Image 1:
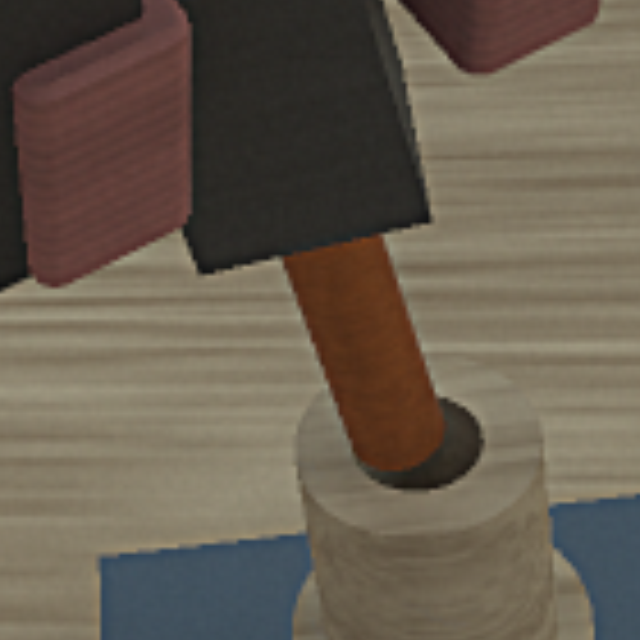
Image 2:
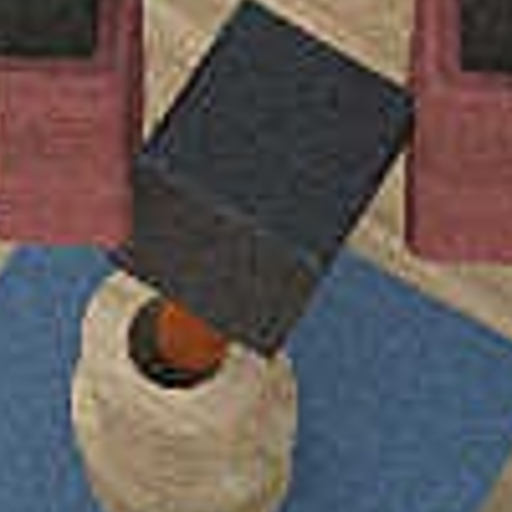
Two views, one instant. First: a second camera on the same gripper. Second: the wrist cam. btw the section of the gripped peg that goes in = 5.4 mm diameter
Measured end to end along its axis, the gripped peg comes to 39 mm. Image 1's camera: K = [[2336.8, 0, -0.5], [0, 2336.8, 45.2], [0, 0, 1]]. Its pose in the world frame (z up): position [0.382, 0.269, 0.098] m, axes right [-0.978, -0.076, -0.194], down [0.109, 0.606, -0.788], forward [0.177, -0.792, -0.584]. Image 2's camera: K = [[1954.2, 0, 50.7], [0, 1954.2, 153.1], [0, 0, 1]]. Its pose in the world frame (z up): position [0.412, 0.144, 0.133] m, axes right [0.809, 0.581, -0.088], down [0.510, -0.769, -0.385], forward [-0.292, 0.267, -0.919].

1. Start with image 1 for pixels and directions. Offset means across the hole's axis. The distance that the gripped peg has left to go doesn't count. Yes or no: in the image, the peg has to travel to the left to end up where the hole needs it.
No
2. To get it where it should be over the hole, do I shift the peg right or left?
right
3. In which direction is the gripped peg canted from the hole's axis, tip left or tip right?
right
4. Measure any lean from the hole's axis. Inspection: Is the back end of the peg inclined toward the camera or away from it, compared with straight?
The back end is inclined 4° toward the camera.
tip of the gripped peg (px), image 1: (397, 431)
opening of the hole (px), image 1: (417, 442)
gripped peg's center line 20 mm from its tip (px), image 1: (310, 185)
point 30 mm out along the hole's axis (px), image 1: (362, 19)
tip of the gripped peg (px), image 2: (194, 333)
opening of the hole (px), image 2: (177, 340)
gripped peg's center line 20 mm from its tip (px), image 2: (234, 242)
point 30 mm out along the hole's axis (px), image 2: (162, 185)
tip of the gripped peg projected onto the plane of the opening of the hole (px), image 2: (194, 340)
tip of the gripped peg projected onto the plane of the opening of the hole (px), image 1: (399, 452)
